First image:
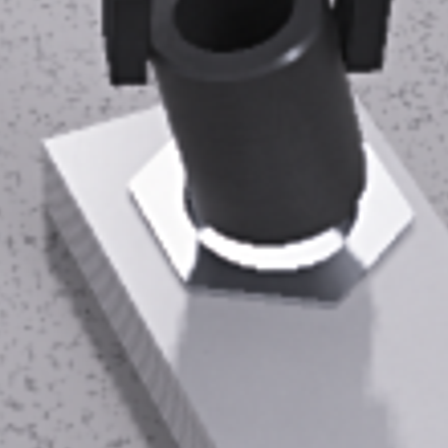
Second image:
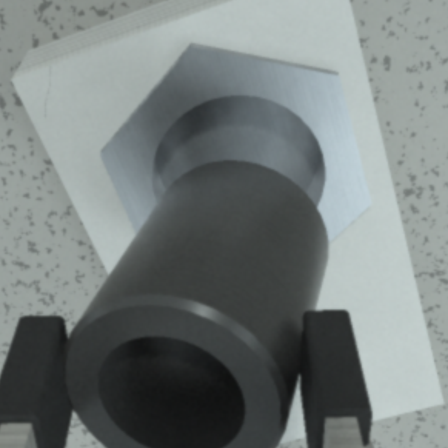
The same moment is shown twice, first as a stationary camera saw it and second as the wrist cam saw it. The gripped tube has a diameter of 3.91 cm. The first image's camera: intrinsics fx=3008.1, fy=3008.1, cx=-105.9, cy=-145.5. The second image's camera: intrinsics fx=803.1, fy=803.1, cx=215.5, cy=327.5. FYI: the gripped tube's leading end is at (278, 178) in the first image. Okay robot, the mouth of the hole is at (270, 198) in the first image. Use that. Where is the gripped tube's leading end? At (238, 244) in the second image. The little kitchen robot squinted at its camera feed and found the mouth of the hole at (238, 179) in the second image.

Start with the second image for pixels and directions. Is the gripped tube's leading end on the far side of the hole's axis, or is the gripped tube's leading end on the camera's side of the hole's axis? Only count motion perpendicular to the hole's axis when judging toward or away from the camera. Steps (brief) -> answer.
The second image: leading end at (238, 244), hole at (238, 179)
The first image: leading end at (278, 178), hole at (270, 198)
Let g be the gap along the axis, d the offset away from the second image's camera, and s the offset to the right in the second image
s ≈ -0.6 mm
In the second image it looks 13.9 mm out along the axis: 0.44 g + 0.9 d = 13.9
In the first image it looks 4.5 mm out along the axis: 0.66 g - 0.72 d + 0.19 s = 4.5
Solving: g = 15.5 mm, d = 7.8 mm
=> Far side
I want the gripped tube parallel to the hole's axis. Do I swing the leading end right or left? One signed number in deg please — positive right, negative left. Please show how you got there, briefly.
Leading end at (238, 244)
50 mm back along its center line: (175, 387)
If it were straight, that would be at (245, 397)
The difference has a component of 69.6 px left
At about 5.98 px/mm, that's 69.6 / 5.98 = 11.6 mm
Its back end leans asin(11.6 / 50) = 13° that way, so its leading end points right
=> -13
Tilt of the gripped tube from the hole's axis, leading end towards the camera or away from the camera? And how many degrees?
Away, 2 degrees
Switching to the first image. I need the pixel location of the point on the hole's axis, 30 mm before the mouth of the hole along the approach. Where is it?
(279, 105)
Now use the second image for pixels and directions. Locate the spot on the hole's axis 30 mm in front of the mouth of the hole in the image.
(242, 247)
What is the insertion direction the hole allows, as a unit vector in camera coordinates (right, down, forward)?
[0.00, -0.59, 0.81]
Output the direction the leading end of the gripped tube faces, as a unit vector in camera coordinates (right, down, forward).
[0.23, -0.56, 0.80]
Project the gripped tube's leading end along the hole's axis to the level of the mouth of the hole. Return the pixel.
(237, 211)
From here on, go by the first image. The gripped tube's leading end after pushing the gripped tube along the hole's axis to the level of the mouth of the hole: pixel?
(274, 226)
